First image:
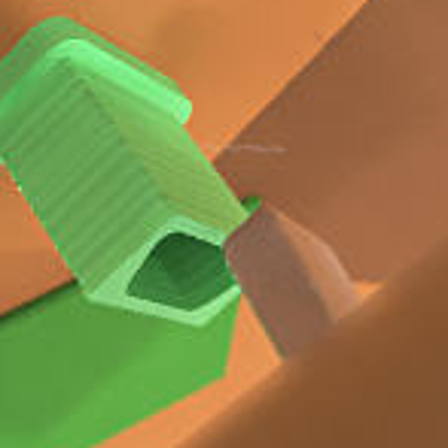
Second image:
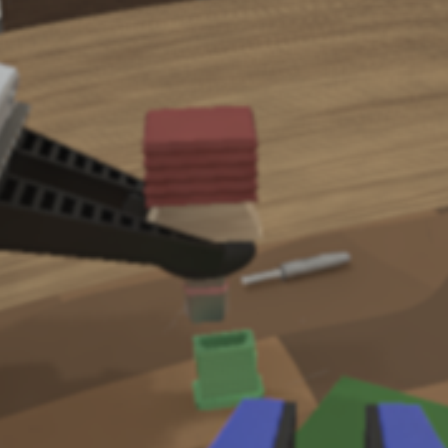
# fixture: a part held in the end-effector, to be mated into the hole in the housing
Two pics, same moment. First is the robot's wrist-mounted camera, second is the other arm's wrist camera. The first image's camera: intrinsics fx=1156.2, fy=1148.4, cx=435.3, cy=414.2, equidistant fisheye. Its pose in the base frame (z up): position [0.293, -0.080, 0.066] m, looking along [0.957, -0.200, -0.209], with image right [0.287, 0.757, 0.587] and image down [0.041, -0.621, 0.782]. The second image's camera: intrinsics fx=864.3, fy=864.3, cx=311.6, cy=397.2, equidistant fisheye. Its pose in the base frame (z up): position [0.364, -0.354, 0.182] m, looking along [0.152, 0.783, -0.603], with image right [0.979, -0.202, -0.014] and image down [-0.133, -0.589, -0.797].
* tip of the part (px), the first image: (269, 239)
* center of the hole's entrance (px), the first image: (190, 275)
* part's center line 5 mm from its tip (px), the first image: (298, 289)
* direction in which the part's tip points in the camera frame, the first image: [-0.51, -0.85, 0.16]
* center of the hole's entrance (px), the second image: (223, 340)
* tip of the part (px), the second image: (207, 317)
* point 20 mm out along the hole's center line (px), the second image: (219, 289)
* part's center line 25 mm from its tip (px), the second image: (204, 257)
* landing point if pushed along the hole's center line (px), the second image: (208, 329)
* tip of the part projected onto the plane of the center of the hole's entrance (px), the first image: (239, 199)
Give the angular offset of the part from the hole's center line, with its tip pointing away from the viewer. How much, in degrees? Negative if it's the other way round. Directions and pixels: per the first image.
-3
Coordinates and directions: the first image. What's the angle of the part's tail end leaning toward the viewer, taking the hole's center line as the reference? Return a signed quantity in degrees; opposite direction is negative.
-3
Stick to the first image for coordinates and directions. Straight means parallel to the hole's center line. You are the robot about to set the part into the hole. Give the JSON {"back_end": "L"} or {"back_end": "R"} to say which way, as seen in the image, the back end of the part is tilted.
{"back_end": "L"}
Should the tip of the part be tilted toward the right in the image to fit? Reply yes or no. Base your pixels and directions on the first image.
no
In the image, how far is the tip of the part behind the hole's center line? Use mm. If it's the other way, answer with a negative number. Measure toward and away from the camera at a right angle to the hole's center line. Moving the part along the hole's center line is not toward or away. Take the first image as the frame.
-6.6
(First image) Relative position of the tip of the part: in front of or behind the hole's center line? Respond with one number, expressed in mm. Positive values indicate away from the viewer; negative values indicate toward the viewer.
-6.6
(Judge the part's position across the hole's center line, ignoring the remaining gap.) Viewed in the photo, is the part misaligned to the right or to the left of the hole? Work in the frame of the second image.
Left
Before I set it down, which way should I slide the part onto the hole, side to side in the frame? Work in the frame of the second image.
Right
